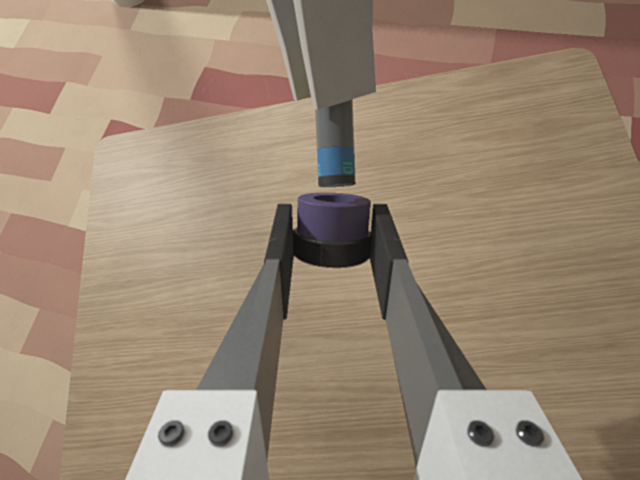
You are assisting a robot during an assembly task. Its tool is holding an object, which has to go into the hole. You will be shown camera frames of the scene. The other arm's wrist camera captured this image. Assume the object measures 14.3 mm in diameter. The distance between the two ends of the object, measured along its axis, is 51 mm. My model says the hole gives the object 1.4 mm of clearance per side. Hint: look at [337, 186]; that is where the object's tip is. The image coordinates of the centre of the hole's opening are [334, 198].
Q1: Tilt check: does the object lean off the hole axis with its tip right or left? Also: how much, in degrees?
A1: 5° right

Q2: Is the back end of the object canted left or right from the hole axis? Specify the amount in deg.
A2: 5° left

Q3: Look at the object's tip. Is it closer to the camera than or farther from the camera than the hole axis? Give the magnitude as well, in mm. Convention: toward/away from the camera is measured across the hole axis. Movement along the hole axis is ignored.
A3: Hard to tell from this view: somewhere between 11 mm closer and 1 mm closer. A closer look or another angle would help.

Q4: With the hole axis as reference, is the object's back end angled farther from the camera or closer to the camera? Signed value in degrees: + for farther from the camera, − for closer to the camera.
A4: 12

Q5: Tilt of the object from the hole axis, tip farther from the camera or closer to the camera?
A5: closer

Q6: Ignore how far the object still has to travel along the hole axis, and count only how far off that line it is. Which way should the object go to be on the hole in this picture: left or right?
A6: left

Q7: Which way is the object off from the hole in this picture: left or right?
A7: right
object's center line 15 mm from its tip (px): [335, 146]
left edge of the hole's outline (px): [313, 197]
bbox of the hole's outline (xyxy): [313, 194, 355, 202]
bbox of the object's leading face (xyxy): [318, 184, 355, 187]
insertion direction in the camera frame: [-0.04, 0.96, 0.29]
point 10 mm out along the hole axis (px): [335, 173]
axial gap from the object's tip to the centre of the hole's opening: 6 mm
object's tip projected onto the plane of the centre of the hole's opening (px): [336, 201]
